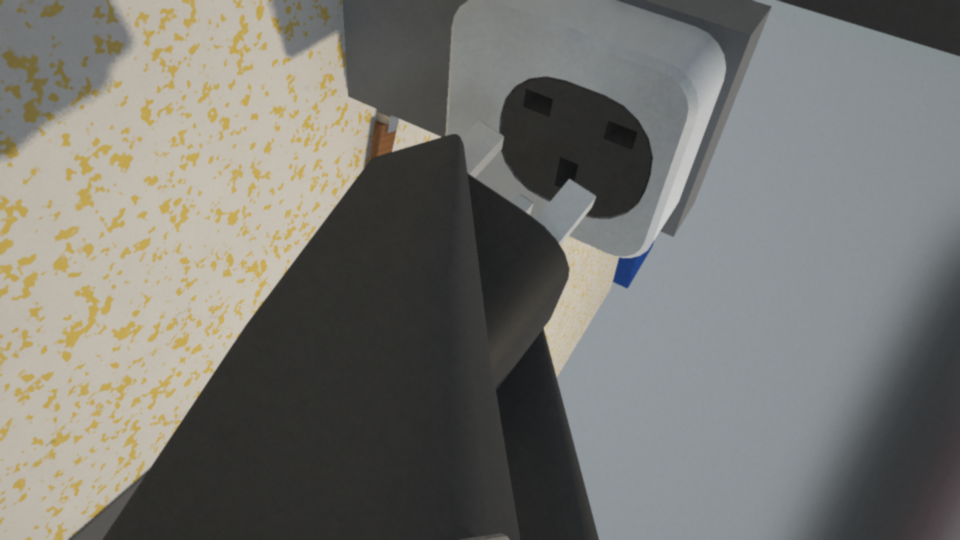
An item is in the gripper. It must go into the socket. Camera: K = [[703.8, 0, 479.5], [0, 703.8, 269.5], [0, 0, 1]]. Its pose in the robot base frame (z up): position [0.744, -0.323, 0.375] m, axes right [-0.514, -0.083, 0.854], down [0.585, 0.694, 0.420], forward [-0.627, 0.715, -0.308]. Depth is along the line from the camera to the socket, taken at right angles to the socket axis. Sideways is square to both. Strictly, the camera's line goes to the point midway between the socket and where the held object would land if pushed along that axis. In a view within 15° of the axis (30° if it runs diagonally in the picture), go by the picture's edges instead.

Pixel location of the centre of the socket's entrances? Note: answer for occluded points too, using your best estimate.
(571, 151)

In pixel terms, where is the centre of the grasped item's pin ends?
(529, 187)

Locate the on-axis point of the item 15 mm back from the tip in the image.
(487, 236)

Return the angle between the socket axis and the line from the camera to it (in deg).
39 deg

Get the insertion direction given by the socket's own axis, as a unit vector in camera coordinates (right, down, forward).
[0.51, -0.59, 0.63]

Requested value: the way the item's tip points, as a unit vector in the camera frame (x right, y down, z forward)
[0.59, -0.70, 0.40]

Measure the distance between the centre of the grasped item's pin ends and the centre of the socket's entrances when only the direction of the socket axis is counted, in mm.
30.1 mm

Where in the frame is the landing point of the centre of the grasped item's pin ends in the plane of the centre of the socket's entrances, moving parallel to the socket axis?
(588, 123)

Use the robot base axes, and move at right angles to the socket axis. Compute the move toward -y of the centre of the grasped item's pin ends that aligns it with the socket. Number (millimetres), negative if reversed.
-9.4

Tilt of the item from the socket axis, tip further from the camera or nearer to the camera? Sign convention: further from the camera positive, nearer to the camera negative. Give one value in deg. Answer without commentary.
-15

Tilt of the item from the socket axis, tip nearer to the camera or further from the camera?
nearer

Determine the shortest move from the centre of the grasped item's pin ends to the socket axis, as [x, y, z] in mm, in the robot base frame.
[0.0, 9.4, -2.8]

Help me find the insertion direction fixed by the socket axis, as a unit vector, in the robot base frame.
[-1.00, 0.00, 0.00]

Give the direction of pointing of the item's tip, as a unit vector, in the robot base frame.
[-0.96, -0.25, 0.09]

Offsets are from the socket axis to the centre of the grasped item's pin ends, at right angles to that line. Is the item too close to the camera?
Yes.

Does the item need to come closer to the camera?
No.

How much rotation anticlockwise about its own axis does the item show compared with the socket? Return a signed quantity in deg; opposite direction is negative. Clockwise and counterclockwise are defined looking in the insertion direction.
-10
